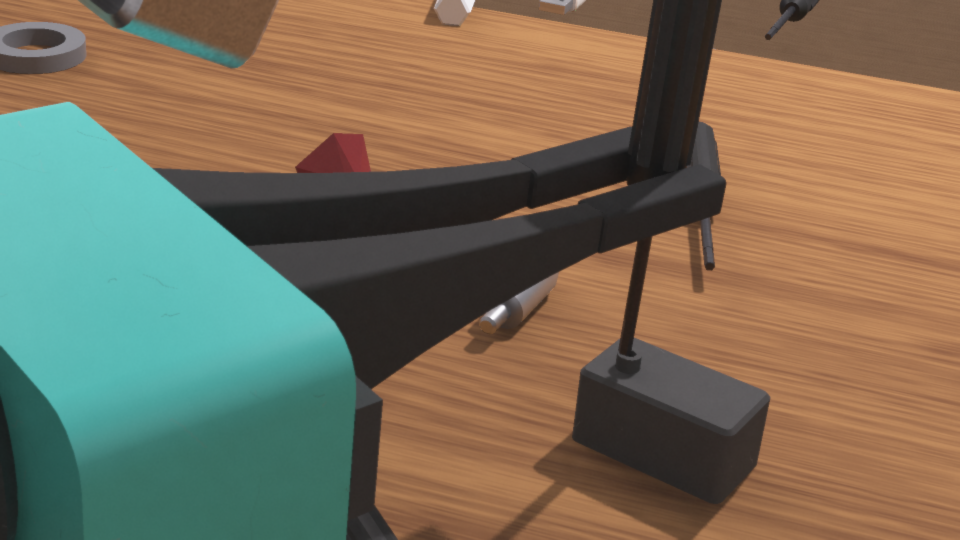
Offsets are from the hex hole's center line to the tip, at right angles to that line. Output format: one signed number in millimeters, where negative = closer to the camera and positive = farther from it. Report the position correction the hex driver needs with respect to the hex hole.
2.5
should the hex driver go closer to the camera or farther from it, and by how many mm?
farther from the camera, 2.5 mm
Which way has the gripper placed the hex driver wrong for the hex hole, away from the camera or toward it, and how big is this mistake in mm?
Toward the camera, 2.5 mm.
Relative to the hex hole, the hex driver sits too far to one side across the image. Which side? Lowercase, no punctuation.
left
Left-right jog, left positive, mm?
-1.3 mm
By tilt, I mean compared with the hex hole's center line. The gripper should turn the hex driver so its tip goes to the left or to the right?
So the tip goes to the right.
